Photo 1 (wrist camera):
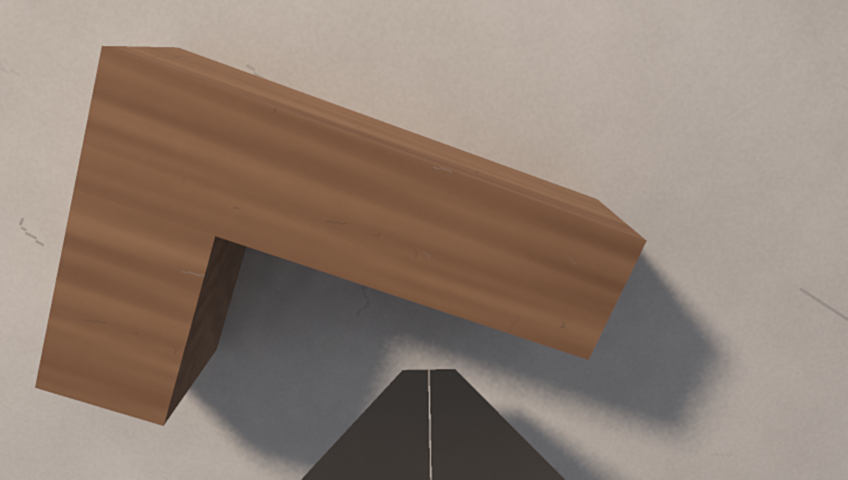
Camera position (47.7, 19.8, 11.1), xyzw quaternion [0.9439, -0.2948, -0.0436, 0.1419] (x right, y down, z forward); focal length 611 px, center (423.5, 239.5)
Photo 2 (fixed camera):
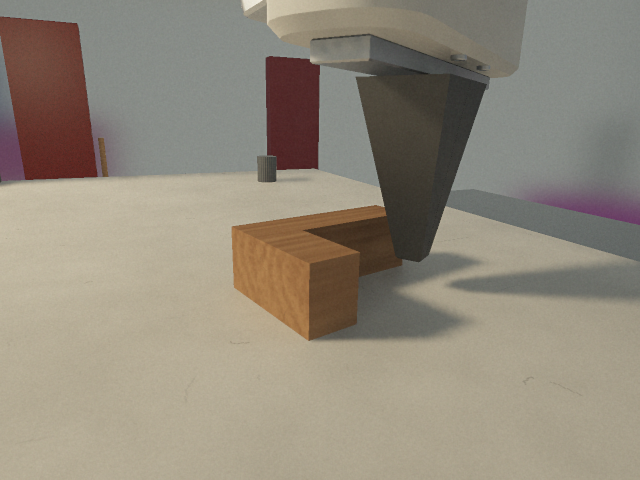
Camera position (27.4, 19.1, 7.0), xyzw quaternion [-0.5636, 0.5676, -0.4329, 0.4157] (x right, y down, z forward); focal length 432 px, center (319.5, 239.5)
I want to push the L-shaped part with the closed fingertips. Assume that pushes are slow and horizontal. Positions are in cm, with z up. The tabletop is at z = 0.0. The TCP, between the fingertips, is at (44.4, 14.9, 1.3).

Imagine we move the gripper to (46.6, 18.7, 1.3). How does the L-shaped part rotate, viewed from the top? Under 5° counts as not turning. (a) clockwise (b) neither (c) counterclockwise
c

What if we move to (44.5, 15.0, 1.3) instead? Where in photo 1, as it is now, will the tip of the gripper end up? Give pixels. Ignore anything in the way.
(431, 382)

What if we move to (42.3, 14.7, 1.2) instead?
(344, 452)

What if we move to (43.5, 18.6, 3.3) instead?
(221, 308)
